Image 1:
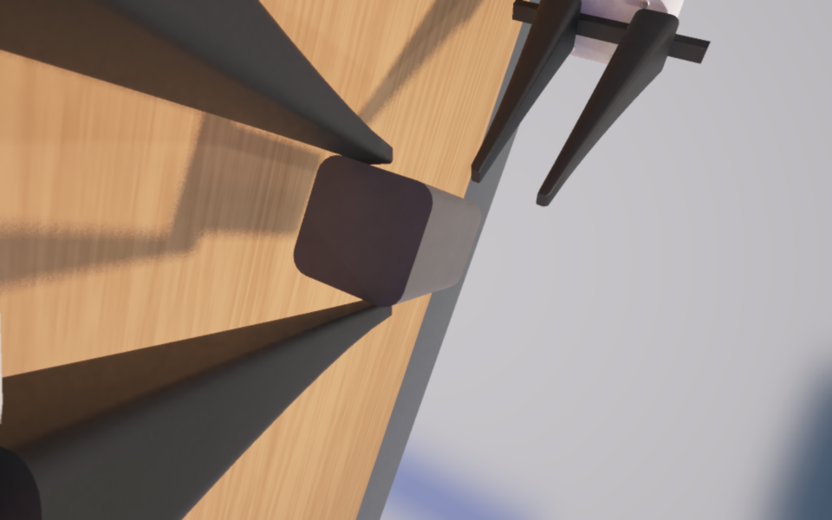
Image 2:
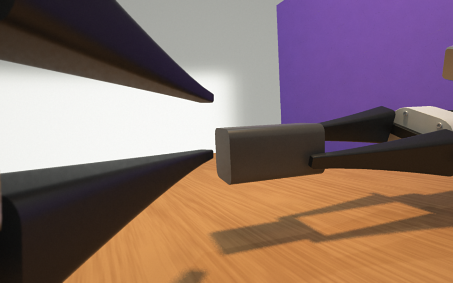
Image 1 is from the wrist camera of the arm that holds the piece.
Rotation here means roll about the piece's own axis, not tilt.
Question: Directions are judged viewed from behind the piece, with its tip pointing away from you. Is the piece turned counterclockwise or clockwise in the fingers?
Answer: Clockwise
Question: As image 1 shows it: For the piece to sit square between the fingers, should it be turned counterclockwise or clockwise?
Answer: Counterclockwise
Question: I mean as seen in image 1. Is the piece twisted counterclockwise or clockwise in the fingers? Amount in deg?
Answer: 19° clockwise
